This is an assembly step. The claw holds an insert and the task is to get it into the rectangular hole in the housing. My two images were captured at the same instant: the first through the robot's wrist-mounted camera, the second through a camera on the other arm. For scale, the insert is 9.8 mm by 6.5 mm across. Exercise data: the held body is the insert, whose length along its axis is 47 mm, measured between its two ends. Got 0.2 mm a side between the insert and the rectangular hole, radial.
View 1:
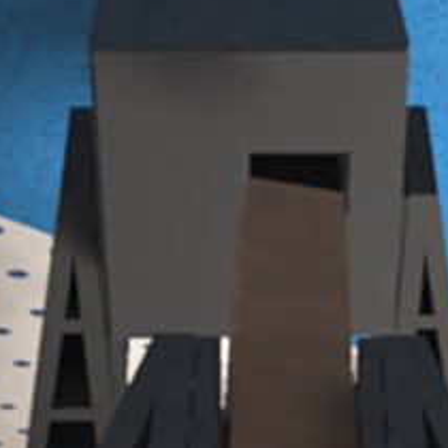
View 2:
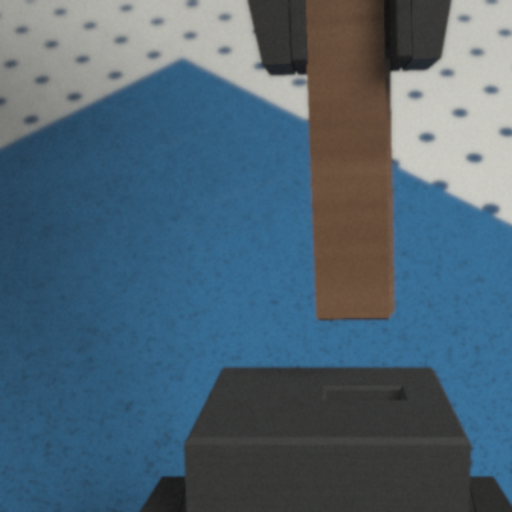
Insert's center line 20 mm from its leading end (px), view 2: [352, 165]

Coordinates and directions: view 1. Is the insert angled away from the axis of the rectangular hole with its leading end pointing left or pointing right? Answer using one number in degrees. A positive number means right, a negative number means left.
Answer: 2

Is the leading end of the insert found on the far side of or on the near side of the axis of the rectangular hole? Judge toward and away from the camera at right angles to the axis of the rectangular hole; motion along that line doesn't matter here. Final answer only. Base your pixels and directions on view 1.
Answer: Near side

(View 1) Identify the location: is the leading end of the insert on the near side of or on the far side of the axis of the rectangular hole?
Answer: Near side
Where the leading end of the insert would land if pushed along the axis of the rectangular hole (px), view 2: [355, 388]

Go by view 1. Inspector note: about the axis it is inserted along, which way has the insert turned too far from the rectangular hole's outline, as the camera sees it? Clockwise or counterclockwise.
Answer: clockwise

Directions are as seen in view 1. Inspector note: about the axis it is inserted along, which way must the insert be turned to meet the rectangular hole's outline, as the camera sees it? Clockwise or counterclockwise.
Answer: counterclockwise
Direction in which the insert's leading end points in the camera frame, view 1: [-0.01, -0.51, 0.86]
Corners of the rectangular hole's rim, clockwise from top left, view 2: [326, 386], [399, 386], [403, 399], [326, 399]
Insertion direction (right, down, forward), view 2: [0.00, 0.97, 0.25]
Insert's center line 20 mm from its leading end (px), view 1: [288, 325]
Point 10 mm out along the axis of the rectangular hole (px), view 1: [299, 231]
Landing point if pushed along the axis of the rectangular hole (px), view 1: [287, 162]
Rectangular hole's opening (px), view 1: [296, 183]
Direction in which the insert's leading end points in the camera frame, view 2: [0.03, 0.97, 0.25]
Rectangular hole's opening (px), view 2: [363, 392]
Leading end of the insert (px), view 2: [356, 316]

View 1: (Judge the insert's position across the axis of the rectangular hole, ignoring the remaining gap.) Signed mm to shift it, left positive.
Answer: -1 mm

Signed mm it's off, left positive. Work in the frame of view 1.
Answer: 1 mm
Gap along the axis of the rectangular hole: 10 mm
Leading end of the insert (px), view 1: [289, 211]

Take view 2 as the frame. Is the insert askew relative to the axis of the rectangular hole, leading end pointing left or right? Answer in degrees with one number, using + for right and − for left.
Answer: 2

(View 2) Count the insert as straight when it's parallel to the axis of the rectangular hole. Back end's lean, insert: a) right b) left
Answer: b
